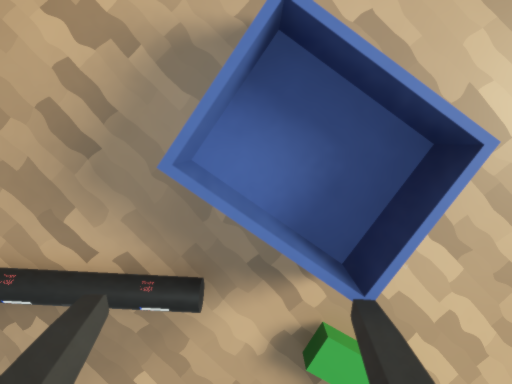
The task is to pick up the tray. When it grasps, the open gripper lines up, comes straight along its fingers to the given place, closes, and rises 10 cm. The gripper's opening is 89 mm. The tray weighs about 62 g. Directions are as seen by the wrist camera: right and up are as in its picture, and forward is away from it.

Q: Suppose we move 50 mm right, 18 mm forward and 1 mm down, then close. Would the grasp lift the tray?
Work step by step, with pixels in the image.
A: Open fingertips: [246, 290] and [460, 294]
Their height above the table: 24 mm
Way in: clear.
The fingers overlap it by 15 mm from their tips.
They meet a corner or a slope.
That's too steep for friction to hold.
Answer: No.
